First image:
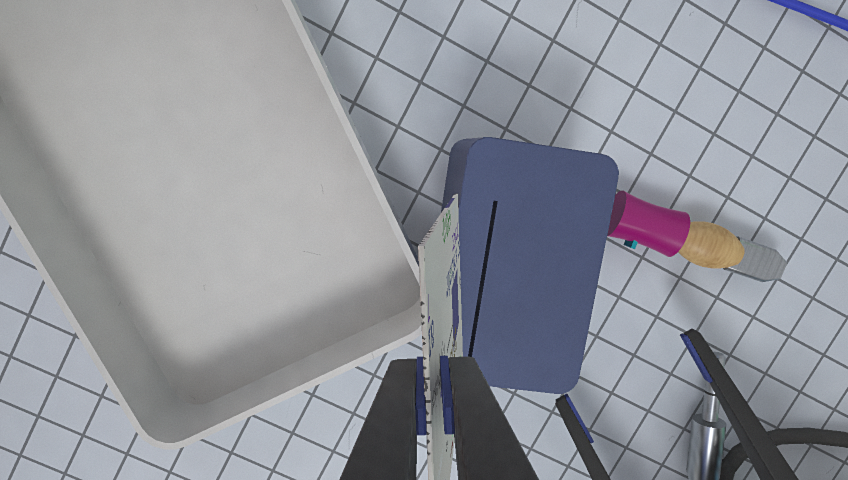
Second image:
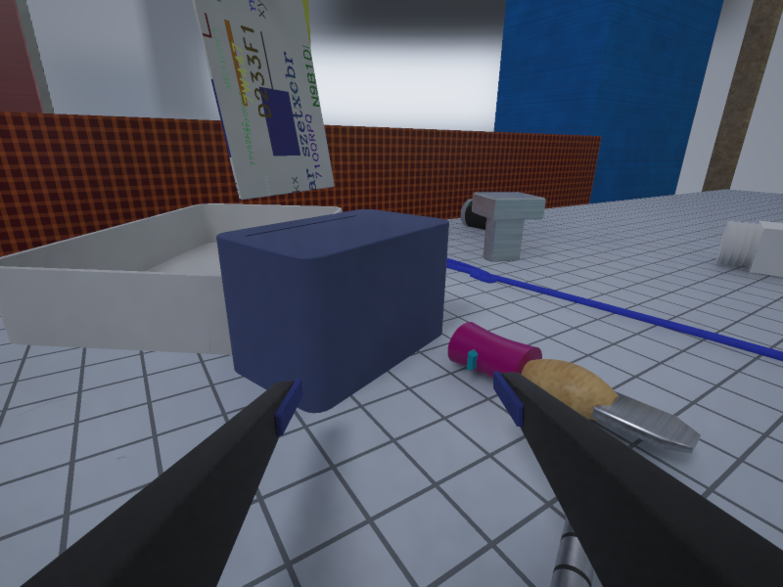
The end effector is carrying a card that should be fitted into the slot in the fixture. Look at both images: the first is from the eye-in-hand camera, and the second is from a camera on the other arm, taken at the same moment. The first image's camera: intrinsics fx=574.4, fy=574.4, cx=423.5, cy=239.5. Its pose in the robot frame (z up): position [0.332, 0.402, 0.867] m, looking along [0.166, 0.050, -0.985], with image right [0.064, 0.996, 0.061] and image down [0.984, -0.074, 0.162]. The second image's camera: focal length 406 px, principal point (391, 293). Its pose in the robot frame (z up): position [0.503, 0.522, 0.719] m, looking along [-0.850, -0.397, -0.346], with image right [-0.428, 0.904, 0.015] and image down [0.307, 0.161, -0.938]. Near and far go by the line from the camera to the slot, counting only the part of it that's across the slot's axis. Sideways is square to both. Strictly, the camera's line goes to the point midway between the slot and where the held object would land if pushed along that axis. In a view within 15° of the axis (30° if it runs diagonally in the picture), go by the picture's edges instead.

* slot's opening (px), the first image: (481, 284)
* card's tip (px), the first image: (459, 283)
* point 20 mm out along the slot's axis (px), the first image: (493, 301)
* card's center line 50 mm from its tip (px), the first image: (446, 340)
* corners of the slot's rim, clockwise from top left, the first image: (493, 203), (497, 204), (470, 362), (466, 362)
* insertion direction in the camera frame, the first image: [-0.06, -0.16, 0.98]
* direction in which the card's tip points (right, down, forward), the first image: [0.11, -0.17, 0.98]
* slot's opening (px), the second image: (307, 224)
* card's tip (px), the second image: (294, 192)
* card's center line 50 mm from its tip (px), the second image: (264, 47)
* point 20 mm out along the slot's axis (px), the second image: (304, 169)
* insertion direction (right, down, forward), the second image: [-0.02, 0.94, 0.35]
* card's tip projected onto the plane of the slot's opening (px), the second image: (295, 221)
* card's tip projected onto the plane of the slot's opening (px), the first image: (454, 275)
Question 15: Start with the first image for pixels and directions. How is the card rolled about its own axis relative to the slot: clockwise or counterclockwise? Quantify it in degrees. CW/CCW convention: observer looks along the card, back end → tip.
counterclockwise, 11°
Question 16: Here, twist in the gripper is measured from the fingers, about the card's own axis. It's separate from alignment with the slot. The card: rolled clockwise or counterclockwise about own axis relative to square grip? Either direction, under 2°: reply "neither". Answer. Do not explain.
neither
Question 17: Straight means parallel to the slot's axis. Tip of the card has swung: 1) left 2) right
2
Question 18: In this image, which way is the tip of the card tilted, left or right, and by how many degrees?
Right, 9 degrees
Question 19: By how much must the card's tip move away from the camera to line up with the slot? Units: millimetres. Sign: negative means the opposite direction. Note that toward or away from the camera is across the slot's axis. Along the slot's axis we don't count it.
7.1
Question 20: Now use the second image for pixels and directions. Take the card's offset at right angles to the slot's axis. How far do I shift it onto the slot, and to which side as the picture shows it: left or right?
4.4 mm to the right
